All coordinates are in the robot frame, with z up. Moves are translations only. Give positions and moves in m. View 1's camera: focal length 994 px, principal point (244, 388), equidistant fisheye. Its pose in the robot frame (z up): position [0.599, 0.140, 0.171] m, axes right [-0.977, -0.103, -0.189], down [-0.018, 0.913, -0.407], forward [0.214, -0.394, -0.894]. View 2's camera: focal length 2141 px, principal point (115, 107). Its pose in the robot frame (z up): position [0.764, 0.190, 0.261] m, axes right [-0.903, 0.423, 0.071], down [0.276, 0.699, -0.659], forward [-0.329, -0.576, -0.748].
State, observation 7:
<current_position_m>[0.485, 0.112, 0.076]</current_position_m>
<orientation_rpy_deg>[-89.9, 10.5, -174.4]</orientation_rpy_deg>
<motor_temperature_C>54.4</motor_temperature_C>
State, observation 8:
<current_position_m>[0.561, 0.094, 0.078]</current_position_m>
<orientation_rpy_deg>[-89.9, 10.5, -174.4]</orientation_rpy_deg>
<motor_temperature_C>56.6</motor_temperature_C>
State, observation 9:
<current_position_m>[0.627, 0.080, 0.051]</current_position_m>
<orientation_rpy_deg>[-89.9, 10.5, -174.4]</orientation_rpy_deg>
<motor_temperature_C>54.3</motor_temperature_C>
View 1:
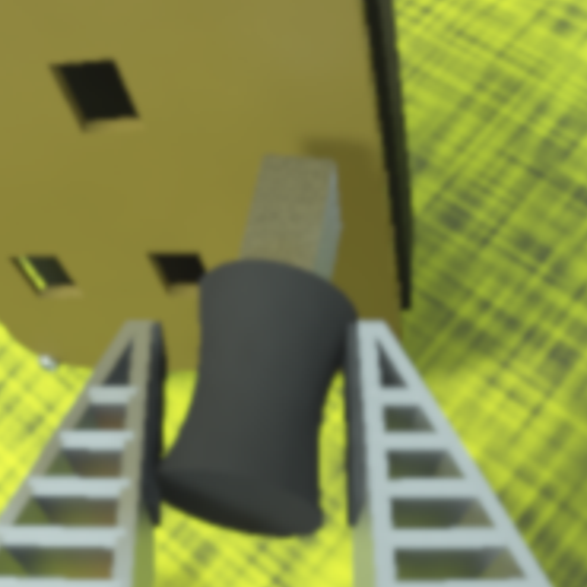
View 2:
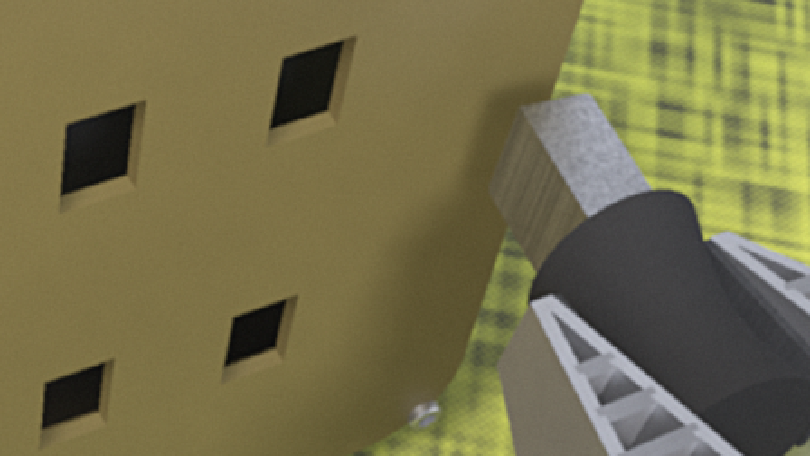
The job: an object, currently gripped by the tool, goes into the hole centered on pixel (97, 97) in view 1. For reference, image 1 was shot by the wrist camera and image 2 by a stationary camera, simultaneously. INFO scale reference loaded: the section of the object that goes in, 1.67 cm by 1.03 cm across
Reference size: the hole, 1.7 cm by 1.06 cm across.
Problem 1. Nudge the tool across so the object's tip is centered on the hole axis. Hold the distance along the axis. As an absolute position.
[0.658, 0.080, 0.063]
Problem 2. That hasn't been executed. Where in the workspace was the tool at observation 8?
[0.561, 0.094, 0.078]
